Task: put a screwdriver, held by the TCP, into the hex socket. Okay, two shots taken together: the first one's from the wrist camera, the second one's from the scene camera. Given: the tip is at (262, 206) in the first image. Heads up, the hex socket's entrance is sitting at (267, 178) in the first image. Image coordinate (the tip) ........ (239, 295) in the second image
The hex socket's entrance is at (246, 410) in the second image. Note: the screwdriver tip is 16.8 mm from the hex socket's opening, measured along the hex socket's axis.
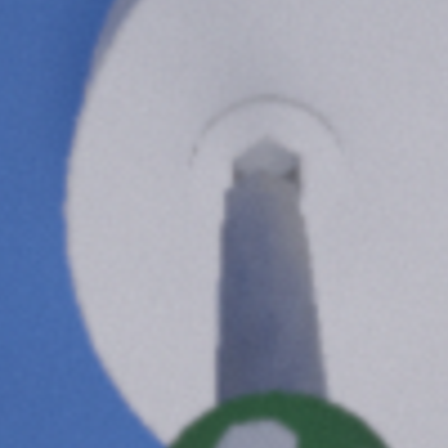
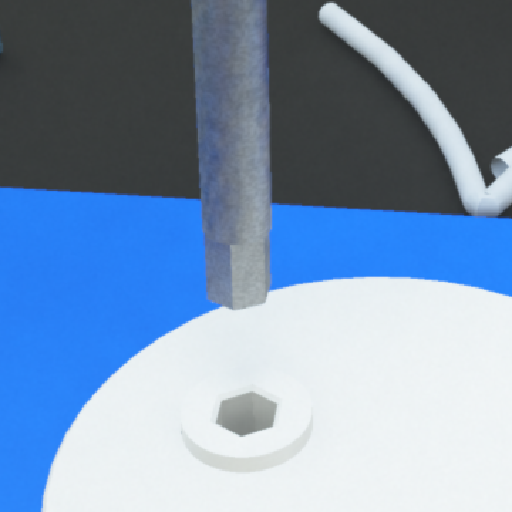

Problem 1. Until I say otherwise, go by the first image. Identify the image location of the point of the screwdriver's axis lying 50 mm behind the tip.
(270, 383)
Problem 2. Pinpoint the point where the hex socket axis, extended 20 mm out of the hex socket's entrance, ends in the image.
(272, 246)
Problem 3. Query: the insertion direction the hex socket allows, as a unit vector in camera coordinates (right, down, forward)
[0.04, -0.50, 0.86]
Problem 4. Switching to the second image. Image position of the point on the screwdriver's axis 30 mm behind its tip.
(231, 78)
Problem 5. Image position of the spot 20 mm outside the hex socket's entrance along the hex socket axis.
(240, 291)
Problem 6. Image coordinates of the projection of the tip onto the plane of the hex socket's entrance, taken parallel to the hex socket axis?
(244, 393)
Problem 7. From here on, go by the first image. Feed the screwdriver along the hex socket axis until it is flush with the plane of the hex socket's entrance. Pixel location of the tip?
(259, 151)
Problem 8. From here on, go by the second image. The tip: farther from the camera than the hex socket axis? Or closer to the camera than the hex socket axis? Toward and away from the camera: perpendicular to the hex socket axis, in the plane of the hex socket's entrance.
farther
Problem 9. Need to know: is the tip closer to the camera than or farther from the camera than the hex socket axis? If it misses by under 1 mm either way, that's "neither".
farther
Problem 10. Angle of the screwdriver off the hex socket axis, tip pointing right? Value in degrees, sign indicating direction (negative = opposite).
-1.1
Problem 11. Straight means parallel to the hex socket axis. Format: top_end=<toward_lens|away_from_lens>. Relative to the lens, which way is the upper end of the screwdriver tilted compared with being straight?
top_end=away_from_lens
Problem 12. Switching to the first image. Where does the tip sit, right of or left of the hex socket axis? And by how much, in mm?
left, 0.8 mm
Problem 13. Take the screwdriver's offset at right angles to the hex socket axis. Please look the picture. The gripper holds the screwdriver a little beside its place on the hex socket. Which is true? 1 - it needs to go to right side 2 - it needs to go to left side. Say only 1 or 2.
1
